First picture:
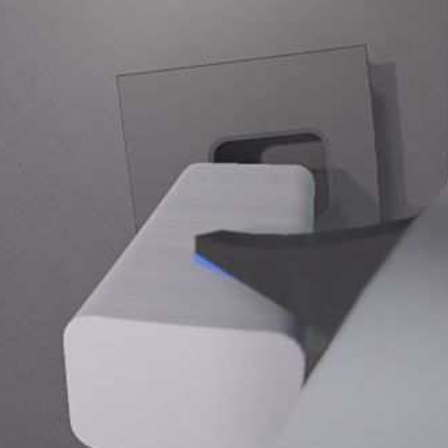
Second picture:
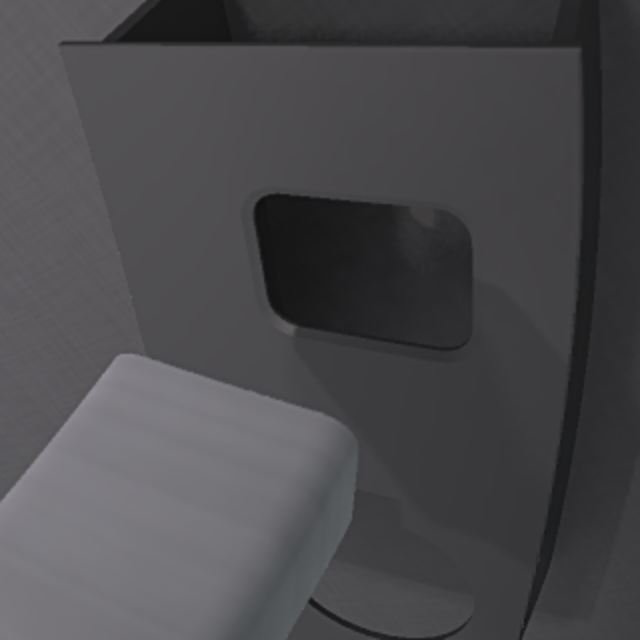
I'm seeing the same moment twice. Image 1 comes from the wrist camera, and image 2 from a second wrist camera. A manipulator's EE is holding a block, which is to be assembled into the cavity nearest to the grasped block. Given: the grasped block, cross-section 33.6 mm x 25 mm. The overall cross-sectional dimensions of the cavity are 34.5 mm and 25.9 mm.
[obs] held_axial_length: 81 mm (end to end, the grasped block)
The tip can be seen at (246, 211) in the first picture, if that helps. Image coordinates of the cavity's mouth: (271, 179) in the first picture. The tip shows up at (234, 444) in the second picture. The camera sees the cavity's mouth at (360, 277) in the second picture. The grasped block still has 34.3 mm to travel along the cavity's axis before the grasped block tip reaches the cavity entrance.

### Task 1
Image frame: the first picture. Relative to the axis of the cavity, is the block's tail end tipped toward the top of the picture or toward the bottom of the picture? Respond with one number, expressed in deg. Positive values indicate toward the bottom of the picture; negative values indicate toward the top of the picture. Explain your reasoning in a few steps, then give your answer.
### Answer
Tip at (246, 211)
50 mm back along its center line: (215, 302)
If it were straight, that would be at (213, 285)
The difference has a component of 17.3 px toward the bottom of the picture
At about 4.99 px/mm, that's 17.3 / 4.99 = 3.5 mm
Its tail end leans asin(3.5 / 50) = 4° that way, so its tip points toward the top of the picture
So: 4
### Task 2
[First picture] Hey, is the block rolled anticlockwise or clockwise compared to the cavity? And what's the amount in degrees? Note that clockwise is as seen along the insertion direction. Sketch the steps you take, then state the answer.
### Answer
Across its tip, its midline runs from (182, 208) to (313, 212)
Matched to the cavity, that would run from (182, 215) to (312, 205)
So it's rolled about 7° clockwise
So: clockwise, 7°
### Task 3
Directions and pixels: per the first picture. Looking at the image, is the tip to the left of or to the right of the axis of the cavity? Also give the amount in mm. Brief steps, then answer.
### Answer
Tip at (246, 211), cavity at (271, 179)
Gap along the axis ≈ 34.3 mm
Pushed straight in, it lands at (259, 180)
Its miss has a component of 11.4 px to the left
Scale that way ≈ 3.26 px/mm
Offset = 11.4 / 3.26 = 3.5 mm
So: left, 3.5 mm
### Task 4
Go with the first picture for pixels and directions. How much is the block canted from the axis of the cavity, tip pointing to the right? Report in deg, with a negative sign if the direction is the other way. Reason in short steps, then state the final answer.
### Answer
Tip at (246, 211)
50 mm back along its center line: (215, 302)
If it were straight, that would be at (213, 285)
The difference has a component of 2.6 px to the right
At about 5.49 px/mm, that's 2.6 / 5.49 = 0.5 mm
Its tail end leans asin(0.5 / 50) = 1° that way, so its tip points to the left
So: -1
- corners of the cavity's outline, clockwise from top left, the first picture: (211, 143), (323, 131), (330, 214), (219, 223)
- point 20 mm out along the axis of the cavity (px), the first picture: (265, 195)
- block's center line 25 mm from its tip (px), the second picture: (125, 605)
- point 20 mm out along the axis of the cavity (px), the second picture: (307, 372)
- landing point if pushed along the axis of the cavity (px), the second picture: (339, 274)
